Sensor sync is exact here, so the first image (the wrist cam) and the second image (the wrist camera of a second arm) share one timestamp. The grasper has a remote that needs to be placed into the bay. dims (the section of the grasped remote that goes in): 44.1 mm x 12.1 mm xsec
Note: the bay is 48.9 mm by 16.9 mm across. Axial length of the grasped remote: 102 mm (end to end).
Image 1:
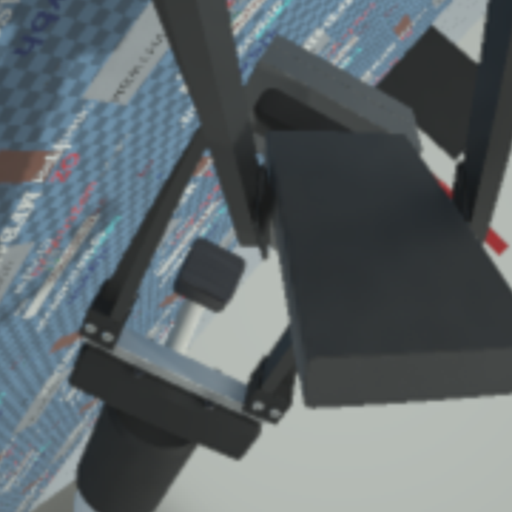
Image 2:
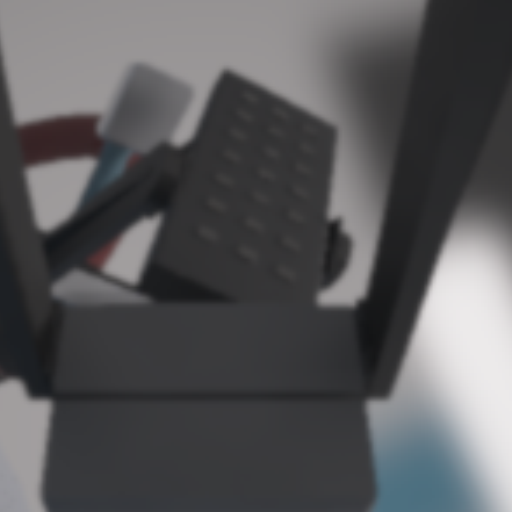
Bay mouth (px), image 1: [320, 141]
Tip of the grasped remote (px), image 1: [336, 149]
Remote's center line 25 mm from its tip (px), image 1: [350, 184]
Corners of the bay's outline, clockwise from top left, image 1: [266, 83], [398, 156], [371, 196], [242, 126]
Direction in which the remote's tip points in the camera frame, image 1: [-0.17, -0.56, 0.81]
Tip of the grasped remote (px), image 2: [224, 316]
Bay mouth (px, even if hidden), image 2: [208, 344]
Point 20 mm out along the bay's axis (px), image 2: [208, 280]
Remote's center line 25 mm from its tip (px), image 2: [240, 250]
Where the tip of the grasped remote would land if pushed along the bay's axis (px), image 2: [224, 356]
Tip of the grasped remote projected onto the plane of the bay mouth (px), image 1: [337, 136]
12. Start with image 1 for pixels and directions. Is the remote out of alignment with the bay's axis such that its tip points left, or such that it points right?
Left
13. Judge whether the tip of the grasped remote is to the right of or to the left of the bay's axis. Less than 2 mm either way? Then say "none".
Right
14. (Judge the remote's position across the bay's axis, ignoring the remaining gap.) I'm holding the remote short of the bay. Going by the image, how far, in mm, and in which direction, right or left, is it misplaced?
5.0 mm, right
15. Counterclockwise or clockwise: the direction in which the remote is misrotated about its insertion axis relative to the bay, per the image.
counterclockwise
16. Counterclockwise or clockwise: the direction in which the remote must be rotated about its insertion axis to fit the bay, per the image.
clockwise
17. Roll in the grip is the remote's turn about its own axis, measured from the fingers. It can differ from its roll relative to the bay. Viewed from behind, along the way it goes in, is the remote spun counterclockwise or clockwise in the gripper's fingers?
clockwise
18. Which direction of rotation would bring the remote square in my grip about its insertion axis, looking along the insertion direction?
Counterclockwise
